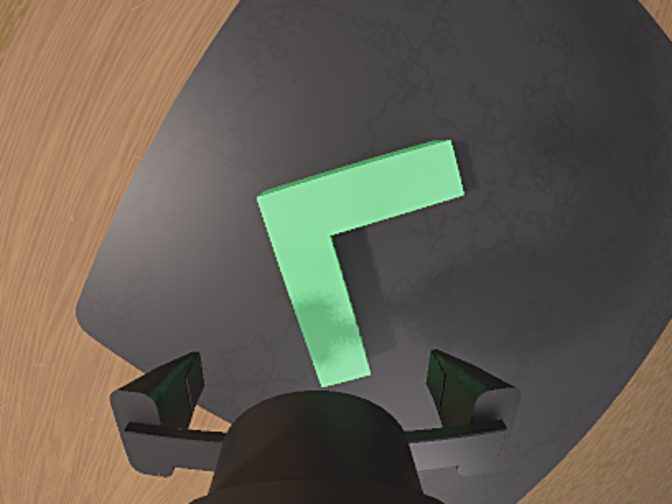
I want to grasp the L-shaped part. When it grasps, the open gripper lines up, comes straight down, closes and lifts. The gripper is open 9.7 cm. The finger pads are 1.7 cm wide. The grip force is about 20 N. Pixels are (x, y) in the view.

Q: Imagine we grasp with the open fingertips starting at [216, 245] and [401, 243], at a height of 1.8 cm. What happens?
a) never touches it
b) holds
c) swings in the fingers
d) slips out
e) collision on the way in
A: b
